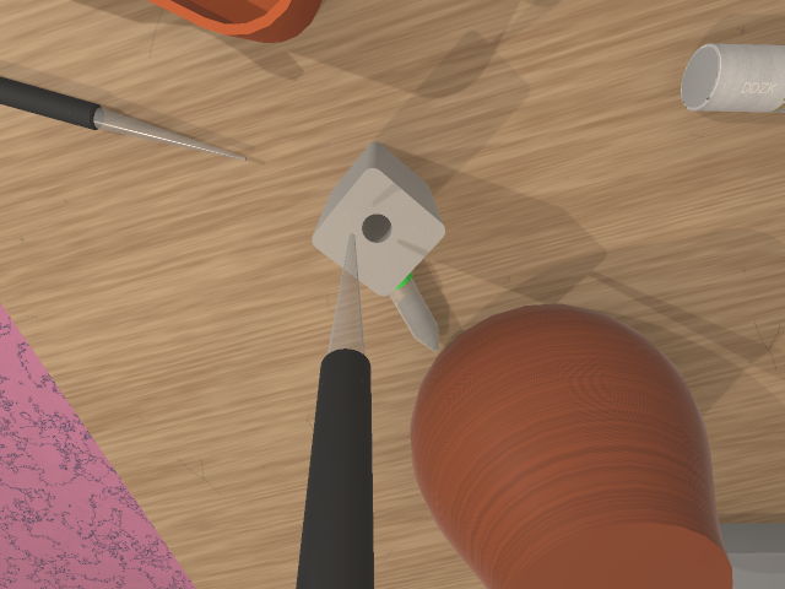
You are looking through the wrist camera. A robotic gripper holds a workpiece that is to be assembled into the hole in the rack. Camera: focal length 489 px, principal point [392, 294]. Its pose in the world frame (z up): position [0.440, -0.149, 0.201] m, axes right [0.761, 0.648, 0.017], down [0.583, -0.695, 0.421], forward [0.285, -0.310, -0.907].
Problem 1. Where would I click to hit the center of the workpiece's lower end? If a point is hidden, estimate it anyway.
[352, 235]
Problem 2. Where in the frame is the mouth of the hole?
[376, 228]
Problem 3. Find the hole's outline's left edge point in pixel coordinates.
[362, 226]
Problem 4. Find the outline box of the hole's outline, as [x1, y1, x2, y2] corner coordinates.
[361, 213, 391, 242]
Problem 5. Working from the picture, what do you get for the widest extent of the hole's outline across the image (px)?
30 px
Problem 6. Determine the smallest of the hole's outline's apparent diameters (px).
29 px
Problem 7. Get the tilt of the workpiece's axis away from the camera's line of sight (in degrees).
27°
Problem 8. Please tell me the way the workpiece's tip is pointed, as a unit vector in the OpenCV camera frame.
[-0.05, -0.55, 0.83]
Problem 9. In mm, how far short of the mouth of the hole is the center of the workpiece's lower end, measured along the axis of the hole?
9.6 mm
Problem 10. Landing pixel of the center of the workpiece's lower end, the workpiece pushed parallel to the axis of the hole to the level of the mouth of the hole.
[354, 225]
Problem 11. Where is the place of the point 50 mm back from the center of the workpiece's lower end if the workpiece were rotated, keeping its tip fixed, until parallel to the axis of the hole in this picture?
[336, 322]
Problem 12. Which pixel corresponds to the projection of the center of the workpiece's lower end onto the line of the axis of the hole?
[376, 239]
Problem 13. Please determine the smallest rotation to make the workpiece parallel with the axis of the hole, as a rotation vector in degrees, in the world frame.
[-6, -7, 0]
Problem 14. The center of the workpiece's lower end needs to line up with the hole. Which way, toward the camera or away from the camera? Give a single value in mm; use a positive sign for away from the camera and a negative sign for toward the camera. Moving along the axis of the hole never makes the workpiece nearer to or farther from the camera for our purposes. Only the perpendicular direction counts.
0.1
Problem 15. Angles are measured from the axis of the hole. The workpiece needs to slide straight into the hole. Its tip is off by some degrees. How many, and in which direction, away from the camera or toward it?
8 degrees, toward the camera.
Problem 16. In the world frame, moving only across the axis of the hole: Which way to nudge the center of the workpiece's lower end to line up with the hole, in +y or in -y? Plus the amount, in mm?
+y, 3.5 mm
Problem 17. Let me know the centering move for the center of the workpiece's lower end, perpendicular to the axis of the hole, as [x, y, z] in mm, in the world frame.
[5.7, 3.5, 0.0]
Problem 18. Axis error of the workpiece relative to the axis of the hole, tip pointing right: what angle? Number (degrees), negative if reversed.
-3
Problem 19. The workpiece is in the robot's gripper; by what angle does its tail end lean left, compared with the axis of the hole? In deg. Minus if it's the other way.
-3
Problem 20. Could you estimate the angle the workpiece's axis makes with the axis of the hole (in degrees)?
9°
